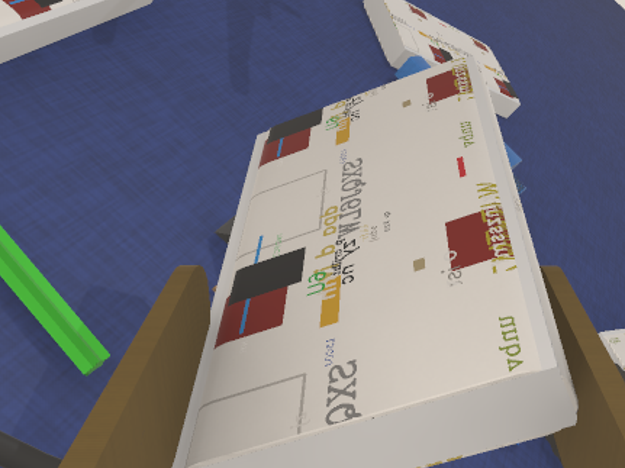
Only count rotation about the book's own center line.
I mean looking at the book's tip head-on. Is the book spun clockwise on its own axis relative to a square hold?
yes
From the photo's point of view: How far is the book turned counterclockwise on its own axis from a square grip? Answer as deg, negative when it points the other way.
23
